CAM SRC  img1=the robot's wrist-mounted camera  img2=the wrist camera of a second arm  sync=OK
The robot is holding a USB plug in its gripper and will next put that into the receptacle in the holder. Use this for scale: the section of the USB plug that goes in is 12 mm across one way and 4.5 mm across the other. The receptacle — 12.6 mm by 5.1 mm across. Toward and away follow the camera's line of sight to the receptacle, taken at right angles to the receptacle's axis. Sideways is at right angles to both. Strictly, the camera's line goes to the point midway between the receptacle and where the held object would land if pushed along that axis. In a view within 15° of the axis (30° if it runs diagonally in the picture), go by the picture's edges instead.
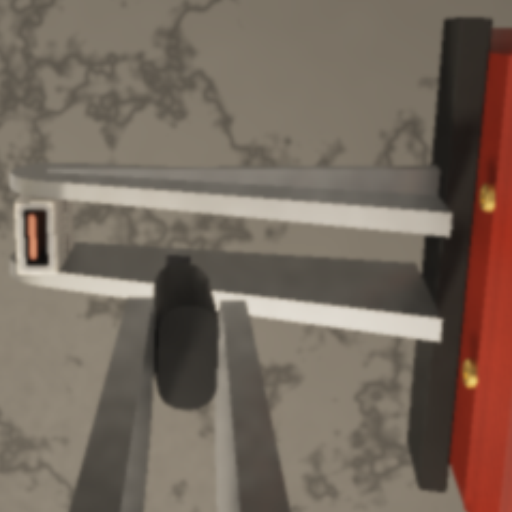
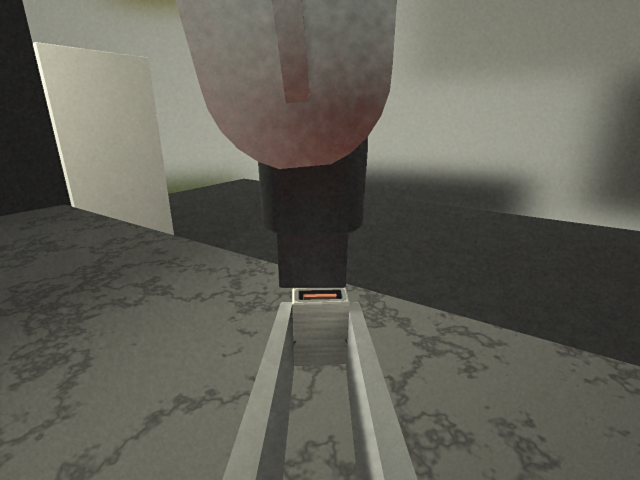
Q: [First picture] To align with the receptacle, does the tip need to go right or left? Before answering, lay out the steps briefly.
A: Tip at [177, 286], receptacle at [36, 237]
Gap along the axis ≈ 22.4 mm
Pushed straight in, it lands at [179, 251]
Its miss has a component of 138.0 px right
Scale that way ≈ 4.7 px/mm
Offset = 138.0 / 4.7 = 29.4 mm
=> left
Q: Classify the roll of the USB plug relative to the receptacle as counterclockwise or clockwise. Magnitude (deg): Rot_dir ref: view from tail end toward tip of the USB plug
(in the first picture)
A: clockwise, 3°
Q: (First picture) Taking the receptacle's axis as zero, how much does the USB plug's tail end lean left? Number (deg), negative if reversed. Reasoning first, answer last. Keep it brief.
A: Tip at [177, 286]
30 mm back along its center line: [187, 356]
If it were straight, that would be at [172, 355]
The difference has a component of 14.5 px right
At about 6.91 px/mm, that's 14.5 / 6.91 = 2.1 mm
Its tail end leans asin(2.1 / 30) = 4° that way, so its tip points left
=> -4
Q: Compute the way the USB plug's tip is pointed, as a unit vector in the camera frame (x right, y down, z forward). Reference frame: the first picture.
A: [-0.05, -0.14, 0.99]
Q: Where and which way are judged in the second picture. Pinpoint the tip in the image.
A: [312, 281]
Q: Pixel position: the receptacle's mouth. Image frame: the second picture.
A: [320, 294]
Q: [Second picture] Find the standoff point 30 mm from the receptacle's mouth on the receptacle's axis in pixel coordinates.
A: [321, 194]
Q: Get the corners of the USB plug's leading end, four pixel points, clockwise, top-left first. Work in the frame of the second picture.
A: [281, 274], [344, 274], [345, 288], [279, 288]
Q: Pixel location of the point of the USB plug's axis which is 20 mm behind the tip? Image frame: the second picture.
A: [312, 177]
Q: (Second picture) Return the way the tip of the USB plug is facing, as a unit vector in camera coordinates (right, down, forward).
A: [-0.01, 0.88, 0.47]
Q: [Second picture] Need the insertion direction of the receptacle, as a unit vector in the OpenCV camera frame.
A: [-0.01, 0.92, 0.40]
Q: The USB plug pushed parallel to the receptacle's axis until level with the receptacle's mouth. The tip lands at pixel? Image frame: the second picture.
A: [312, 373]
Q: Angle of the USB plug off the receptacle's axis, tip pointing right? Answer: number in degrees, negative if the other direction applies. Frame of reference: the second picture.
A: 0
